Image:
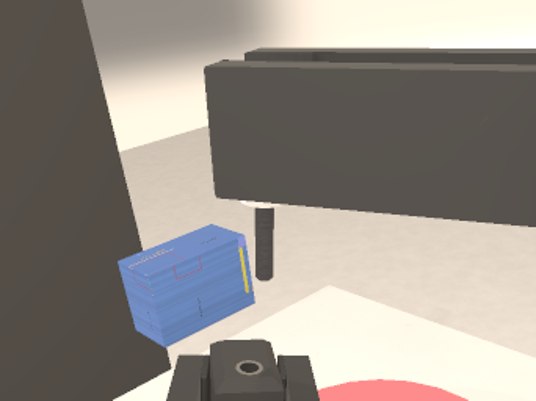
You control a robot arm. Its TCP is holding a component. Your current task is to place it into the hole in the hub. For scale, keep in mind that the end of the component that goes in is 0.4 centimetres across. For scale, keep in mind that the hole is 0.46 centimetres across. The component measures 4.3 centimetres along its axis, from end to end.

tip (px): x=264, y=278
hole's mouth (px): x=249, y=367
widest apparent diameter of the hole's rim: 20 px
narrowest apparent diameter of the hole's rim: 10 px
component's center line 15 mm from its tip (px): x=264, y=213
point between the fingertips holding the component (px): x=237, y=119
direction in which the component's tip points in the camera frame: [-0.01, 0.86, 0.51]
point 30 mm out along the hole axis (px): x=253, y=246
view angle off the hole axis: 58 deg
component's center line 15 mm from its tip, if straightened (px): x=267, y=213
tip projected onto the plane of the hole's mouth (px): x=260, y=362

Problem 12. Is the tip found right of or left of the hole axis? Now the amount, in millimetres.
right, 2.6 mm

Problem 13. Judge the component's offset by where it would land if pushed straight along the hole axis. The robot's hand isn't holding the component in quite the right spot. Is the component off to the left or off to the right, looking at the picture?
It's off to the right.

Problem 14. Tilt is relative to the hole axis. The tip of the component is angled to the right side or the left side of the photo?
It is angled to the right side.

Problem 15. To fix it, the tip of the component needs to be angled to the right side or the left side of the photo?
It needs to be angled to the left side.

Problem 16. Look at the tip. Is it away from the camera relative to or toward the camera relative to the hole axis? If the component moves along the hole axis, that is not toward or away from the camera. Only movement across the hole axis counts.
away
